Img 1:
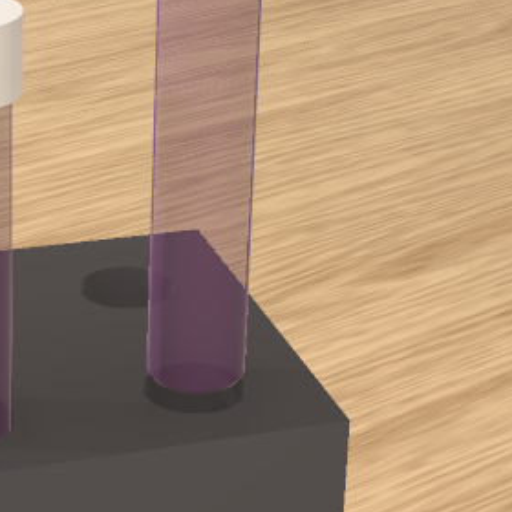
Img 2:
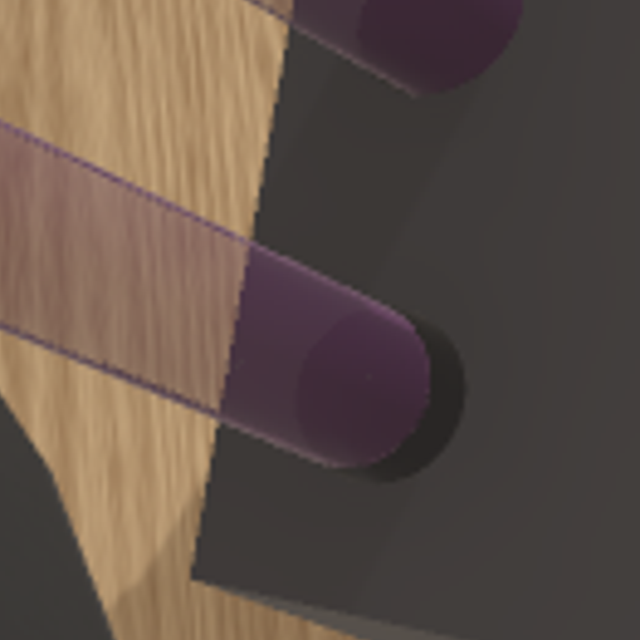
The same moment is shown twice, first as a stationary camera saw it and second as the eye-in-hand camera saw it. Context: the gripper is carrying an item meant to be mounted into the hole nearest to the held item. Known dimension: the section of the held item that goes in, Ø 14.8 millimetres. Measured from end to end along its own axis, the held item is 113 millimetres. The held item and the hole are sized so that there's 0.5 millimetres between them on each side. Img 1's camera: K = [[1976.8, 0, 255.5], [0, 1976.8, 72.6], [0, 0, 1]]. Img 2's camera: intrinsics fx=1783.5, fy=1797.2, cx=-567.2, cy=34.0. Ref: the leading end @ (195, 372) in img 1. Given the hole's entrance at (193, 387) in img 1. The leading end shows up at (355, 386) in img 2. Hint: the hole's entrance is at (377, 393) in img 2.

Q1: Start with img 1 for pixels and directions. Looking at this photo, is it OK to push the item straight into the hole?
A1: Yes. It's lined up and straight, so push it straight in.
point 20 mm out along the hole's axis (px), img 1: (198, 267)
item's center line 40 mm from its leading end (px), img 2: (39, 243)
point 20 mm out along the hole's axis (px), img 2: (229, 327)
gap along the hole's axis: 2.7 mm
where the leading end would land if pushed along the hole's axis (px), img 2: (374, 394)
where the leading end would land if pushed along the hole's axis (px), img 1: (195, 388)
